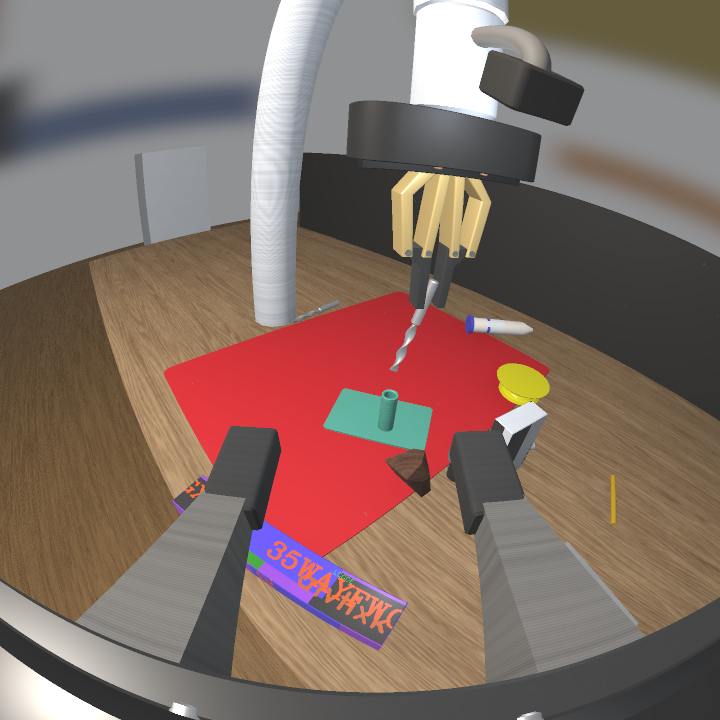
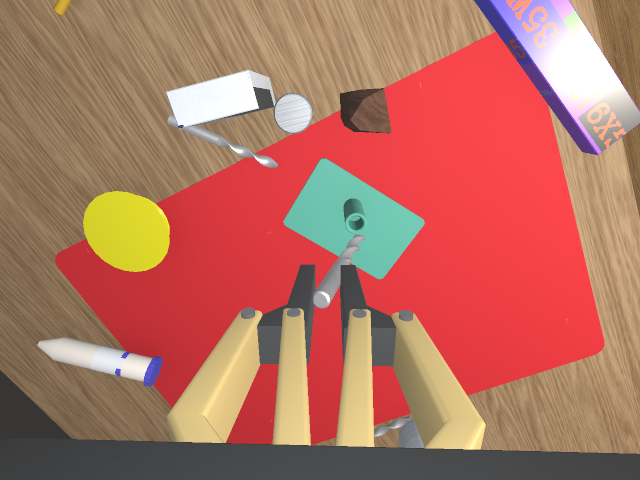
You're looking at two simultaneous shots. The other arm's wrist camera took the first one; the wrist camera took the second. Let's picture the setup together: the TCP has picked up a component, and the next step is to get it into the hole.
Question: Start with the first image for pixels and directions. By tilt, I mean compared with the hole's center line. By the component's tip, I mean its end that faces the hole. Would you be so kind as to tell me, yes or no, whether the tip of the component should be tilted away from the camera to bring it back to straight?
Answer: Yes
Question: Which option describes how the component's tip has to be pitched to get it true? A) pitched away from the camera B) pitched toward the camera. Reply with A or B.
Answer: A
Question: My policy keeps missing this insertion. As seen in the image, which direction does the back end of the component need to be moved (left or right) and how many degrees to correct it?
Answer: Left, 15 degrees
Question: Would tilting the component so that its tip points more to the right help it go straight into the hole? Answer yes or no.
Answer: yes
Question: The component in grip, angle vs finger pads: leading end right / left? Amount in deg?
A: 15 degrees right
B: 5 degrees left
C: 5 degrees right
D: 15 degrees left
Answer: D
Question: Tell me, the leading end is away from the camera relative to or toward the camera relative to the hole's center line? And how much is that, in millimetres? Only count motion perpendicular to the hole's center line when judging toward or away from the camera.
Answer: toward, 0.6 mm
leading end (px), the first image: (393, 369)
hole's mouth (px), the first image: (390, 394)
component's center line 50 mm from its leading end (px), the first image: (416, 320)
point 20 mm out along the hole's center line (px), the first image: (392, 376)
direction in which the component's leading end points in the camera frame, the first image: [-0.31, 0.80, 0.51]
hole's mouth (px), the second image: (356, 223)
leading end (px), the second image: (359, 237)
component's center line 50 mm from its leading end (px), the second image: (340, 267)
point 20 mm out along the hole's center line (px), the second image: (357, 233)
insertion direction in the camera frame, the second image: [0.03, -0.37, 0.93]
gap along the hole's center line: 27.5 mm
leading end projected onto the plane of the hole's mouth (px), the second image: (356, 223)
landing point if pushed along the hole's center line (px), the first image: (389, 394)
